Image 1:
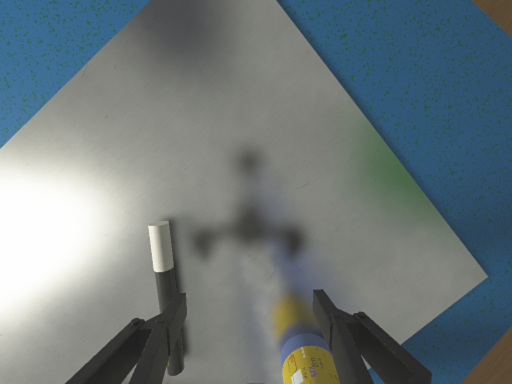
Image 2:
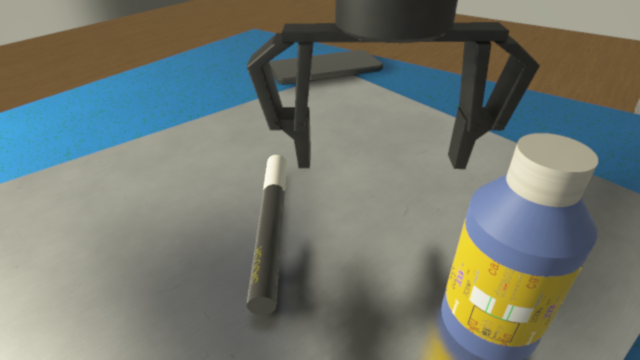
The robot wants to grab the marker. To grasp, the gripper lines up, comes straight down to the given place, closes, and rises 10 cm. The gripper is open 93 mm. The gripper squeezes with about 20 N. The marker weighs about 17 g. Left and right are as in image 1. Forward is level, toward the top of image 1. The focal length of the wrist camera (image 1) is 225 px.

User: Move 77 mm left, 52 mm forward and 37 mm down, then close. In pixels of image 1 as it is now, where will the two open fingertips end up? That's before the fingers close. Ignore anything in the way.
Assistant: [104, 221] and [214, 219]

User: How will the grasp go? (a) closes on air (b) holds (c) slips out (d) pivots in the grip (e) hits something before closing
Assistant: b

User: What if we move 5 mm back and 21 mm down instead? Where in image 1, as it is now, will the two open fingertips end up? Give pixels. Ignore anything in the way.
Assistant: [193, 293] and [305, 290]
